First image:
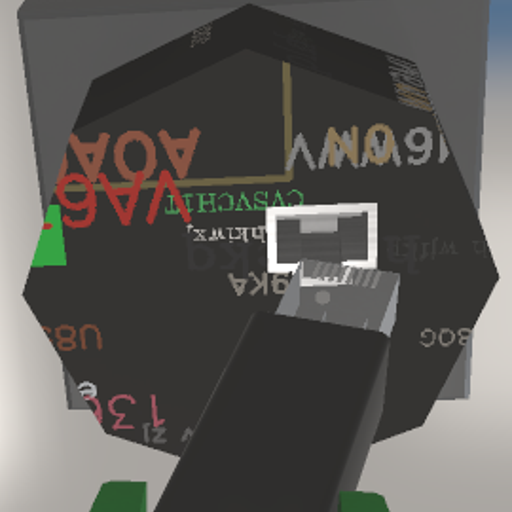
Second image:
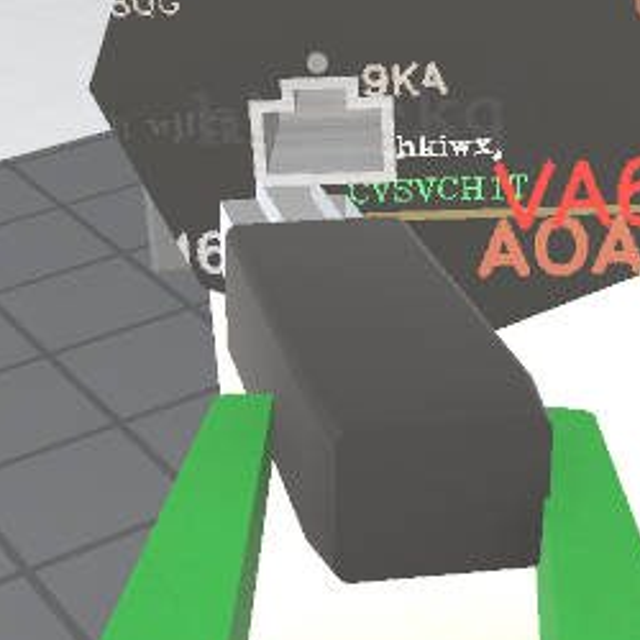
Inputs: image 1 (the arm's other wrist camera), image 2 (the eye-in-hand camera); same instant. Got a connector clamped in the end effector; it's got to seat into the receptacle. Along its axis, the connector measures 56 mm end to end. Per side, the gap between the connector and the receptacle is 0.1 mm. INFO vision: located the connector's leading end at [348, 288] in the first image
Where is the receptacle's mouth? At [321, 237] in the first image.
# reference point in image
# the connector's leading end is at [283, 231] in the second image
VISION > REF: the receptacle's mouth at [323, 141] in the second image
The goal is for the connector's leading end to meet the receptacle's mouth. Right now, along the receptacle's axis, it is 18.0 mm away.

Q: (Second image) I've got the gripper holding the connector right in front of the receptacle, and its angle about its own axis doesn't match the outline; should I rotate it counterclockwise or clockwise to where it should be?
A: Rotate it 4° counterclockwise.

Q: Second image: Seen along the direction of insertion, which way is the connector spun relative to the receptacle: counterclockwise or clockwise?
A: It's spun clockwise.

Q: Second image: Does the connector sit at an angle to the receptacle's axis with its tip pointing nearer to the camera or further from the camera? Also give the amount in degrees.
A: 11° further

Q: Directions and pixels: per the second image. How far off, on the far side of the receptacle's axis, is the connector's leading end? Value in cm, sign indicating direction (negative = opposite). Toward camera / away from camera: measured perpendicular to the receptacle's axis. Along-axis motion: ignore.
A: 0.18

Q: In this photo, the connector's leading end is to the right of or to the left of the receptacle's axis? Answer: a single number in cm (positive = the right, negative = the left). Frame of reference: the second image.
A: -0.23

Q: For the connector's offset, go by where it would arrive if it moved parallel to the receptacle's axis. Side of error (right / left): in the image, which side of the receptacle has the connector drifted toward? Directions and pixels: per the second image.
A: Left
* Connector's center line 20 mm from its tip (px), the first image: [307, 388]
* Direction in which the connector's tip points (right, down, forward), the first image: [0.33, -0.60, 0.73]
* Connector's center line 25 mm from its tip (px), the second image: [339, 325]
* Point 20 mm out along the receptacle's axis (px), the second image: [309, 227]
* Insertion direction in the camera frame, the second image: [0.08, -0.46, 0.88]
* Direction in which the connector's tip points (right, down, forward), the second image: [-0.17, -0.32, 0.93]
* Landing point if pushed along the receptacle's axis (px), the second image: [298, 154]
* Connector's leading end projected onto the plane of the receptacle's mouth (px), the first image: [341, 228]

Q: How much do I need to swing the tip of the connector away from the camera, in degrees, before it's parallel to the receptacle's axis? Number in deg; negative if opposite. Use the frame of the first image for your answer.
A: 6
